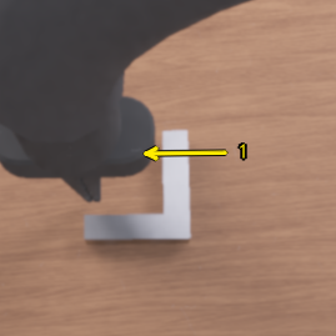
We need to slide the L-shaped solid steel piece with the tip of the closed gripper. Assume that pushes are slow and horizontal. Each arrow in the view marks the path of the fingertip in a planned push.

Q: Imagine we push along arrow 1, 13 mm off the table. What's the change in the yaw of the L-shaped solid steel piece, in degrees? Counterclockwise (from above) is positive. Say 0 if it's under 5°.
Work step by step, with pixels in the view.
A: The push goes from (225, 152) to (146, 153).
In the view, it goes mostly left.
The center of mass is at (155, 204).
The push's line passes above the center of mass.
Pushing left, above the center of mass, turns it counterclockwise.
Answer: 32
